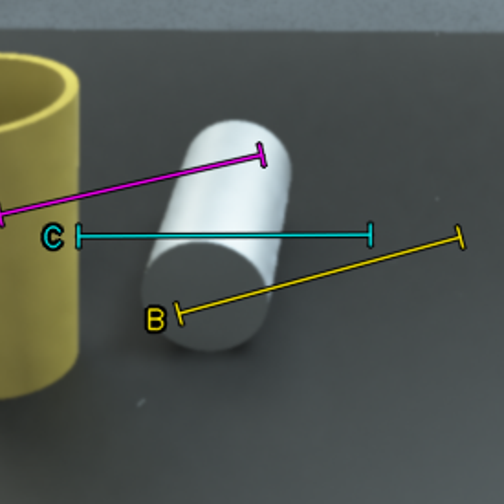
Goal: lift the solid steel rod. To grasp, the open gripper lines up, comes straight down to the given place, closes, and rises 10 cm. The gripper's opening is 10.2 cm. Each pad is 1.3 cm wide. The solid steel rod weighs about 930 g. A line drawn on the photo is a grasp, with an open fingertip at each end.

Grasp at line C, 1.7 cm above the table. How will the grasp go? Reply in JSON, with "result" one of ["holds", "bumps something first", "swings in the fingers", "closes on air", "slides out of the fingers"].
{"result": "holds"}
